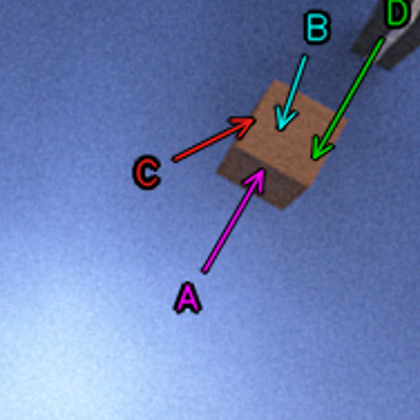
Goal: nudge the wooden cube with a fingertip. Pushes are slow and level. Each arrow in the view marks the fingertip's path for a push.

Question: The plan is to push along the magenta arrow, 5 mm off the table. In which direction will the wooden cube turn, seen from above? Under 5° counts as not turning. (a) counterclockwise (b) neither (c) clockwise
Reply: b
